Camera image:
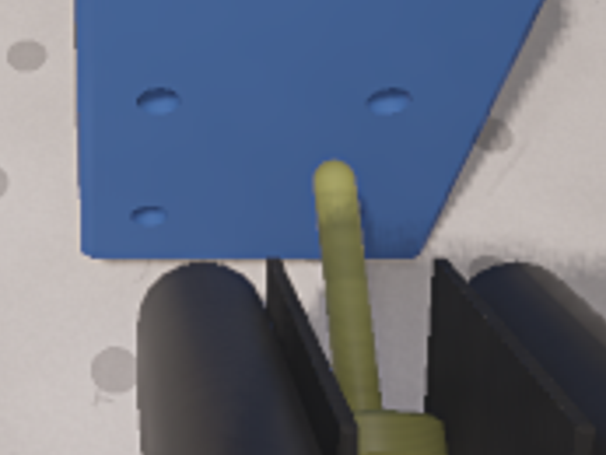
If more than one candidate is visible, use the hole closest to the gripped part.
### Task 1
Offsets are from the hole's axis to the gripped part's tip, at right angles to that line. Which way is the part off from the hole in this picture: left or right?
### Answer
left

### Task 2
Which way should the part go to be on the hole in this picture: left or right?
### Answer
right

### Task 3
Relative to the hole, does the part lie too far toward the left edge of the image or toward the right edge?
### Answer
It lies too far toward the left edge.

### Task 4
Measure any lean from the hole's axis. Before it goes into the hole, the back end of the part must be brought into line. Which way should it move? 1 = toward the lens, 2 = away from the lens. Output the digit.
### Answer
1

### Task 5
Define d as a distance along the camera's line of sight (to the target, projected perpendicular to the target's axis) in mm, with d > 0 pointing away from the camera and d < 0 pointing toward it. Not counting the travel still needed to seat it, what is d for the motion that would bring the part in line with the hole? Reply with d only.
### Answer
2.7

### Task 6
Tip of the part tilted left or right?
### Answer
Right
